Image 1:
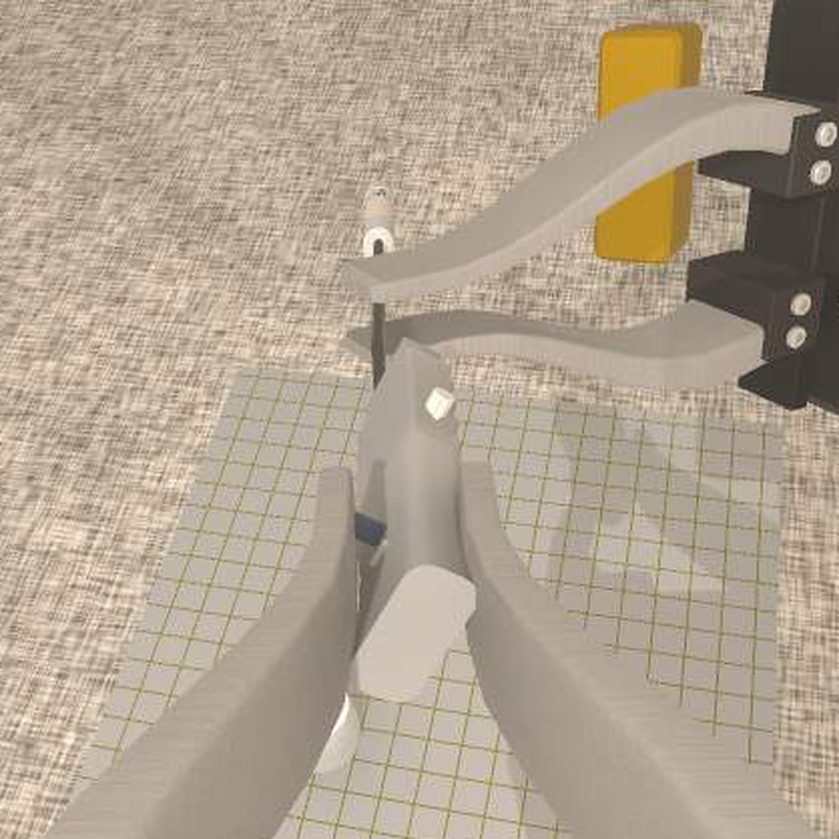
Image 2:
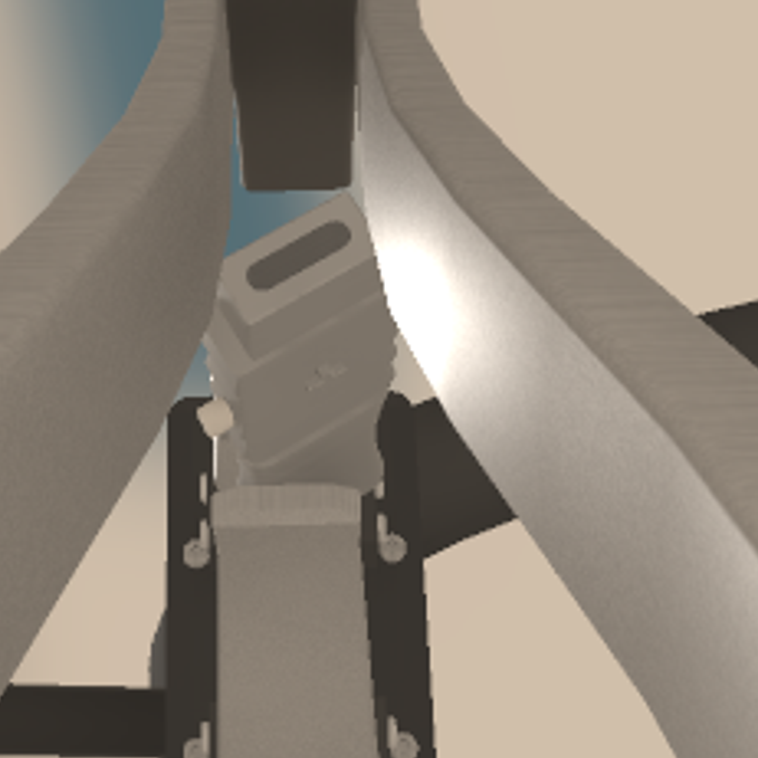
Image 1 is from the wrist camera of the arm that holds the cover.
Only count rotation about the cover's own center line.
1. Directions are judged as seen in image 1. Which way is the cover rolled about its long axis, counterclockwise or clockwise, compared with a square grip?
clockwise

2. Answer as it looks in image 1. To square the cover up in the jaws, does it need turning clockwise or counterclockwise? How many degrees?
29.2° counterclockwise
